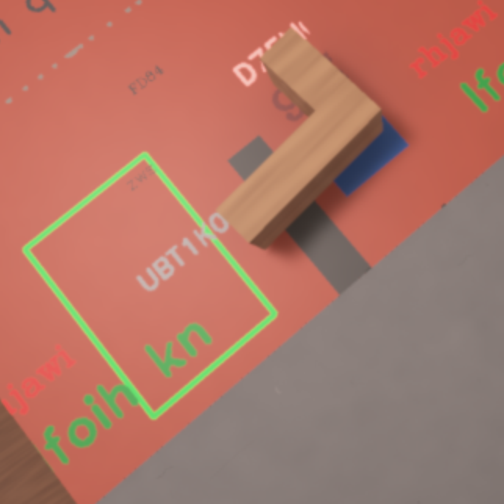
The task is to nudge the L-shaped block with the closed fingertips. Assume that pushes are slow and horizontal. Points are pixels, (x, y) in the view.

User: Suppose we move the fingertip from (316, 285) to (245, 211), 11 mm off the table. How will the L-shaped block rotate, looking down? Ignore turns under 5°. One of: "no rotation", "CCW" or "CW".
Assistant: CW
